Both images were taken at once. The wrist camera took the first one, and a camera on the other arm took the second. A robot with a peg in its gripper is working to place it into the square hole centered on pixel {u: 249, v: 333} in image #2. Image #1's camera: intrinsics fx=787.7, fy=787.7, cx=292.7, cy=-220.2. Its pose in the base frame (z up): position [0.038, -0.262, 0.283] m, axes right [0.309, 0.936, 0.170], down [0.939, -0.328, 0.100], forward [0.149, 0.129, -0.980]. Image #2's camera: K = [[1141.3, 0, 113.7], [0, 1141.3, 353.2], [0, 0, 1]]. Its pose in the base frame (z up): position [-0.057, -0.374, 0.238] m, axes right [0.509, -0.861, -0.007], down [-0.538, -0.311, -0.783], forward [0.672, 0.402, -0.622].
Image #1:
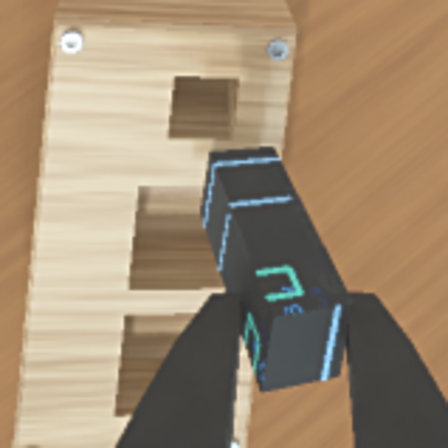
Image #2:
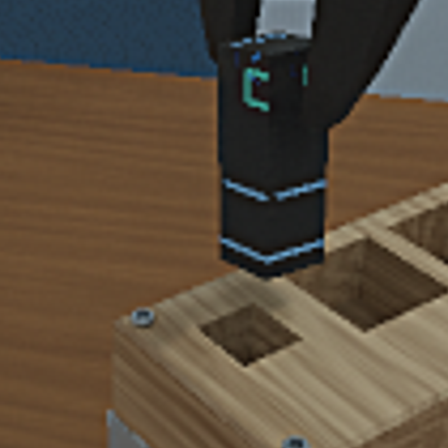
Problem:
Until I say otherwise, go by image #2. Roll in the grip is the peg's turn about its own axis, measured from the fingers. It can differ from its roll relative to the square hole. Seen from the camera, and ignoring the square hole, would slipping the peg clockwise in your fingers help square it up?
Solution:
No
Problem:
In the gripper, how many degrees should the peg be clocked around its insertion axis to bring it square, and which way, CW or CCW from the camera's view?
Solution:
10° CCW
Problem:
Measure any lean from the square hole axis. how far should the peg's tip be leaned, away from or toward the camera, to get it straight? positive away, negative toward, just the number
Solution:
+12°
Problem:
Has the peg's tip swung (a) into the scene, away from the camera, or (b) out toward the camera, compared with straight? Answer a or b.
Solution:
b
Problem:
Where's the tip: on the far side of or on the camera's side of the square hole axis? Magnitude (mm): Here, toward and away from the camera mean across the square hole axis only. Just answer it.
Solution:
far side, 17.4 mm
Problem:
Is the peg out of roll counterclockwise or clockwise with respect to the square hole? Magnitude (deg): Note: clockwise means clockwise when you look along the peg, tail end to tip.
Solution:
clockwise, 1 deg
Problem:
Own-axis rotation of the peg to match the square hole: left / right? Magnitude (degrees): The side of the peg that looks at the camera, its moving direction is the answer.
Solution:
right, 1 deg
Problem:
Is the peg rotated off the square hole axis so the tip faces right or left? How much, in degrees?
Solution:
right, 4 deg
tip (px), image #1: (236, 179)
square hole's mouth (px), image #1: (203, 108)
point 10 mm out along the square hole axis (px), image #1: (205, 127)
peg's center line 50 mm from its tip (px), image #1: (301, 331)
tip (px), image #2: (270, 260)
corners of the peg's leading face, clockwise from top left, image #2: (219, 258), (275, 242), (323, 262), (265, 280)
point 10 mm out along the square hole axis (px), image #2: (252, 300)
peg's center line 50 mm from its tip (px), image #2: (274, 60)
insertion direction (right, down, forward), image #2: [0.01, 0.78, 0.62]
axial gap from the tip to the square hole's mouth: 10.5 mm
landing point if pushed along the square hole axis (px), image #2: (267, 294)
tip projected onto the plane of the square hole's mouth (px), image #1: (233, 157)
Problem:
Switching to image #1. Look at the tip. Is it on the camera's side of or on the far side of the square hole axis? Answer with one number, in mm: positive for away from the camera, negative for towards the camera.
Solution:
16.6
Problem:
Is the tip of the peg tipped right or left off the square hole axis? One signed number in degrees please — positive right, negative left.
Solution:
-10
